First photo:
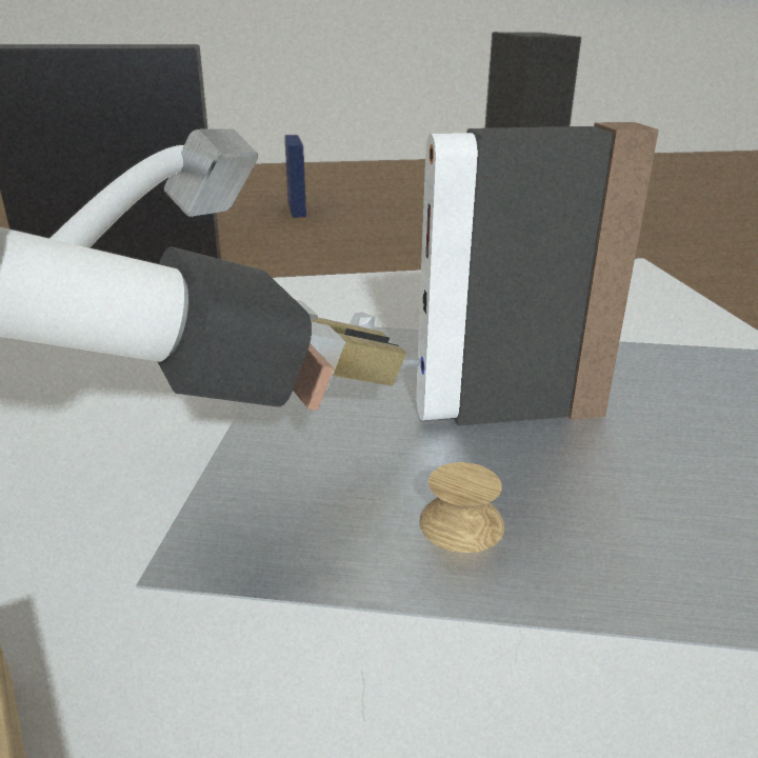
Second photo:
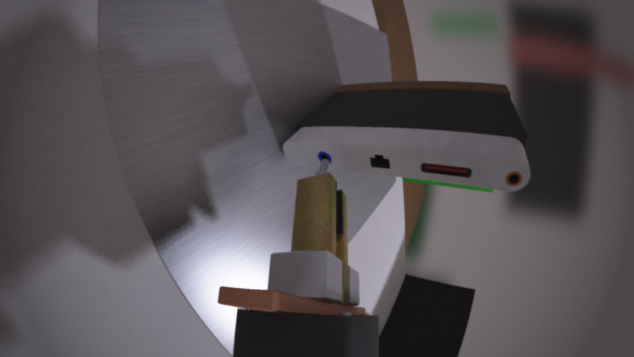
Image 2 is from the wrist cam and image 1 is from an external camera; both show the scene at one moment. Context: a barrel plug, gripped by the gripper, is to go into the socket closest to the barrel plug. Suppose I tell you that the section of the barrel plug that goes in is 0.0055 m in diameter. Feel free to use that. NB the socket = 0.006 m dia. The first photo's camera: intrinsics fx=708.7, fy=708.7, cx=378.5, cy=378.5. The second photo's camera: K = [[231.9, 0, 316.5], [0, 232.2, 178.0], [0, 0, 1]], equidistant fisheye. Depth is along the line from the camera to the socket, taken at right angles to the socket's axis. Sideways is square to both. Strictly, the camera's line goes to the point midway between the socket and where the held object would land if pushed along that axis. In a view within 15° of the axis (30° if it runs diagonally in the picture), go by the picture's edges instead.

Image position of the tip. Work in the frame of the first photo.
[418, 361]
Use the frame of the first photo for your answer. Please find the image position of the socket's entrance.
[422, 365]
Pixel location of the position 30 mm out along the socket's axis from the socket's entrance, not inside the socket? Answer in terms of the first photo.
[369, 369]
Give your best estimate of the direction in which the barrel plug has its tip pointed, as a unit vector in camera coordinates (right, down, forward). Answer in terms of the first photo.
[0.86, -0.04, 0.51]
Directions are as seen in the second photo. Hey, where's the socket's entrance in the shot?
[324, 158]
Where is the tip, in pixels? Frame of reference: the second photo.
[325, 160]
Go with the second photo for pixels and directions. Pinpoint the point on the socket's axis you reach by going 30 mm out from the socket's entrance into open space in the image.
[299, 188]
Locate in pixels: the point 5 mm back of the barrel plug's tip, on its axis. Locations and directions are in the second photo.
[324, 167]
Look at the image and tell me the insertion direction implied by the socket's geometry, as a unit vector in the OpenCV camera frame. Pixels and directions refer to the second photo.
[0.50, -0.63, 0.60]
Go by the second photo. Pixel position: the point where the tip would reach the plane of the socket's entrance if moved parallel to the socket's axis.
[327, 158]
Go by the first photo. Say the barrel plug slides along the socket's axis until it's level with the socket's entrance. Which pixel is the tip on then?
[422, 361]
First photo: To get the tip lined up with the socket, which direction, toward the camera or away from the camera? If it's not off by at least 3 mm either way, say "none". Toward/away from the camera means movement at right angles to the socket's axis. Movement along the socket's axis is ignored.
none
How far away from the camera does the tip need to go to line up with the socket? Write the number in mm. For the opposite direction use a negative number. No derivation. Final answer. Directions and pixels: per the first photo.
1.1
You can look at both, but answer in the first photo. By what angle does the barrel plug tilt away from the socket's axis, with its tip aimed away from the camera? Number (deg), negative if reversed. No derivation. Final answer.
21.7
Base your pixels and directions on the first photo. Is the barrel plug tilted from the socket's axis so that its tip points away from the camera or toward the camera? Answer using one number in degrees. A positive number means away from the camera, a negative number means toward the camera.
21.7
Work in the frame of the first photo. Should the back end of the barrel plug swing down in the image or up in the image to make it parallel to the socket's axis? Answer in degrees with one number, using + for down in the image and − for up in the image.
1.7
